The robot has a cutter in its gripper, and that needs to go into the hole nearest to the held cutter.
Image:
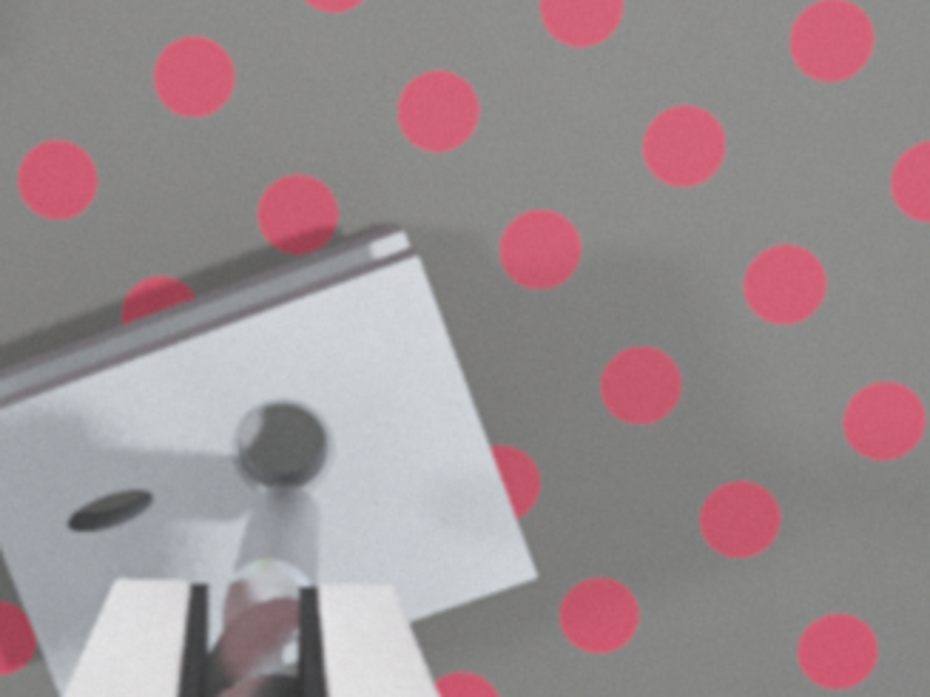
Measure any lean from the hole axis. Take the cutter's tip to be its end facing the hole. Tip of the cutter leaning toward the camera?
No
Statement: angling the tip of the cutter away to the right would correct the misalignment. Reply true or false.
false
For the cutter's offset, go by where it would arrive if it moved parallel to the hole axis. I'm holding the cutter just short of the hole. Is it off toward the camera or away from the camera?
It's off away from the camera.
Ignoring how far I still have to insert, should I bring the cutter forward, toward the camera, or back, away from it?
I should bring it forward.
